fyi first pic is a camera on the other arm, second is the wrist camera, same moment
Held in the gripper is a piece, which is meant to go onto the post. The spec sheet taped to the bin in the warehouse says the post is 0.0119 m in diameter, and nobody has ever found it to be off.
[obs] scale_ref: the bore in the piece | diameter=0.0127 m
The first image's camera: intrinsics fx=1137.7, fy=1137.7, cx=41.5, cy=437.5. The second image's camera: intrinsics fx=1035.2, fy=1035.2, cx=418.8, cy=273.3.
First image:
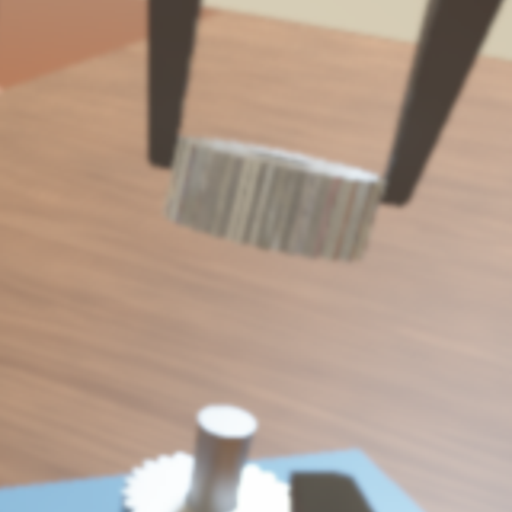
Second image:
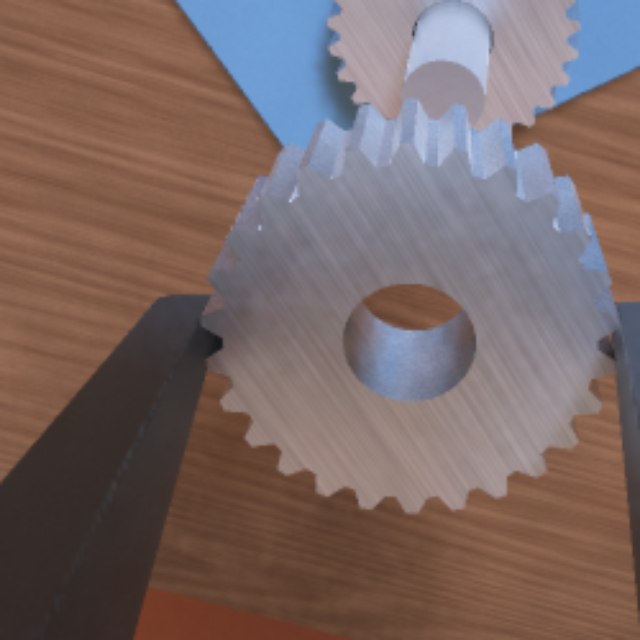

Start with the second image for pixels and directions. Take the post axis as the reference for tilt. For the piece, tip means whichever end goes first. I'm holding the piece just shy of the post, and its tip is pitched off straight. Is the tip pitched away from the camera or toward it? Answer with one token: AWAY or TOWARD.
AWAY

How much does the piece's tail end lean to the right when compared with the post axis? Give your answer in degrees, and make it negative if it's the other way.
2
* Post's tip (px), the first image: (226,421)
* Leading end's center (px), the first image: (262,234)
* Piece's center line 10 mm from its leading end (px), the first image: (275,183)
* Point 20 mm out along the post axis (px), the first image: (242,337)
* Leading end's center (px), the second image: (414,278)
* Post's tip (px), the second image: (442,99)
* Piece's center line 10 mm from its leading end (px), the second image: (411,320)
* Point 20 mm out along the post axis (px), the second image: (431,172)
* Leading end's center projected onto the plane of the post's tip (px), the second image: (442,99)
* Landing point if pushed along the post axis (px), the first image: (226,421)
